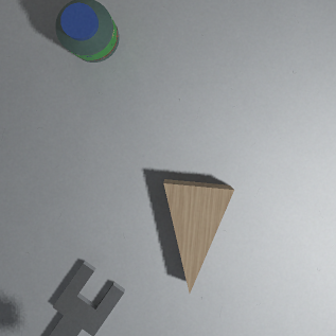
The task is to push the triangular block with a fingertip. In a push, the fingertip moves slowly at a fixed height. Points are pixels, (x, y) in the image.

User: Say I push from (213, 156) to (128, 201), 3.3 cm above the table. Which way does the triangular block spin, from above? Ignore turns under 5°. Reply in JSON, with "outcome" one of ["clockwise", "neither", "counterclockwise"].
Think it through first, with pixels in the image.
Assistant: In the image, it goes mostly left.
The center of mass is at (195, 218).
The push's line passes above the center of mass.
Pushing left, above the center of mass, turns it counterclockwise.
Answer: {"outcome": "counterclockwise"}
